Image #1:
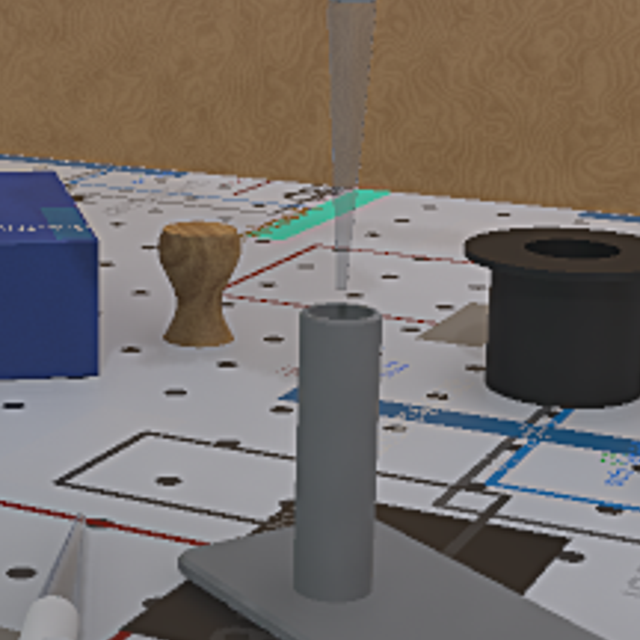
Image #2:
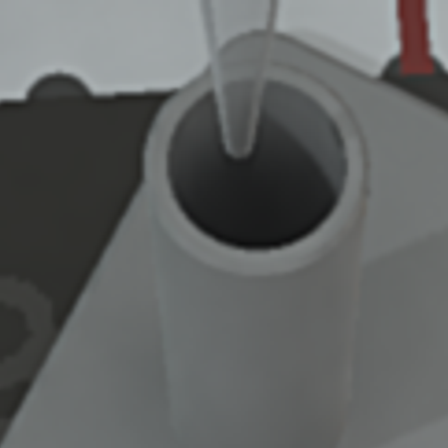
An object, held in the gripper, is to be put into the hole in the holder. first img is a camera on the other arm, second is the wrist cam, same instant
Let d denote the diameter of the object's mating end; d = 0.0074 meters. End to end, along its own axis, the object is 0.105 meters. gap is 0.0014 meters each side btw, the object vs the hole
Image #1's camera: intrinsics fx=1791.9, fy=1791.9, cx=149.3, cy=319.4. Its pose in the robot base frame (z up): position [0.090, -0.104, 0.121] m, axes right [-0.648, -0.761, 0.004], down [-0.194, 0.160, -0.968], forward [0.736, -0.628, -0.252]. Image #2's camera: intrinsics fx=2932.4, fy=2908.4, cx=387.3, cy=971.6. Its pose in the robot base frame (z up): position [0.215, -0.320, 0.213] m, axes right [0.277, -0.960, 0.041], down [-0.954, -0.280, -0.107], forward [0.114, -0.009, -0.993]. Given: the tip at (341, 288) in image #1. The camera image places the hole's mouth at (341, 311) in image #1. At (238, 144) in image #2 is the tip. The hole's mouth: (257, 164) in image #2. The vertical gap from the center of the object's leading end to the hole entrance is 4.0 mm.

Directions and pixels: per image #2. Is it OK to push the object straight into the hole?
Yes. It's lined up and straight, so guide it straight in.
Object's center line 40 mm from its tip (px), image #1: (351, 26)
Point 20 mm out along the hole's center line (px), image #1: (345, 184)
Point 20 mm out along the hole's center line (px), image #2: (255, 12)
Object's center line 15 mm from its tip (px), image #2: (239, 29)
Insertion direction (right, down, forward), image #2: [-0.04, 0.11, 0.99]
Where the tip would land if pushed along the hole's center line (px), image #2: (239, 172)
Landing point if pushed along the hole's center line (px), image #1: (340, 313)

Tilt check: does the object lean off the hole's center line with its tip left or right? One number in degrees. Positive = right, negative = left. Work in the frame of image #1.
0

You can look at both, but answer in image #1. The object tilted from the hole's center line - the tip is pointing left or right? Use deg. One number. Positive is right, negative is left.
0

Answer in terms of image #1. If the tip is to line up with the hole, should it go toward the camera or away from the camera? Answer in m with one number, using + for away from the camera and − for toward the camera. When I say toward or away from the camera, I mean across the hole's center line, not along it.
0.001

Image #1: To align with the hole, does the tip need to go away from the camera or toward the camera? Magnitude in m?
Away, 0.001 m
